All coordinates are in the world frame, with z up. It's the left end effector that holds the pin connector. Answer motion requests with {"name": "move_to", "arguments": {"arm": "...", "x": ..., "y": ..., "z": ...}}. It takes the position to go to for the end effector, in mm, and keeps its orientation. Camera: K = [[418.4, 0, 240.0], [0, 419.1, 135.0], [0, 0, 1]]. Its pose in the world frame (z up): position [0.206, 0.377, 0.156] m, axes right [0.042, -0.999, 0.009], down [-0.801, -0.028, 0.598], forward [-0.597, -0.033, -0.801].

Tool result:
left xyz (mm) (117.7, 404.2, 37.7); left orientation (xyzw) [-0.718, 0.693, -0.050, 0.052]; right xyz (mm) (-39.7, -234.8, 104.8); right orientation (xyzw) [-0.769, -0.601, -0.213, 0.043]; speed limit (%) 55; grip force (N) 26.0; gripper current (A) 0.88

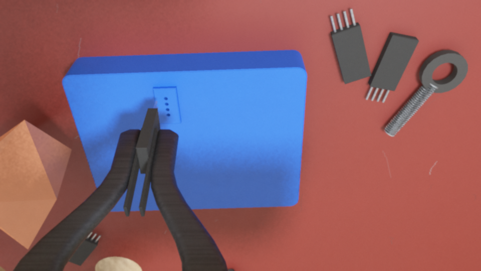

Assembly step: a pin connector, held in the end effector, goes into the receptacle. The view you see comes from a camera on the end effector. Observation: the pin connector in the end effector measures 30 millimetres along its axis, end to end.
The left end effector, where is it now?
(117.7, 404.2, 37.7)
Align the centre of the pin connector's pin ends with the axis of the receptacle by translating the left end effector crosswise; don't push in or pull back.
{"name": "move_to", "arguments": {"arm": "left", "x": 116.4, "y": 401.2, "z": 37.7}}
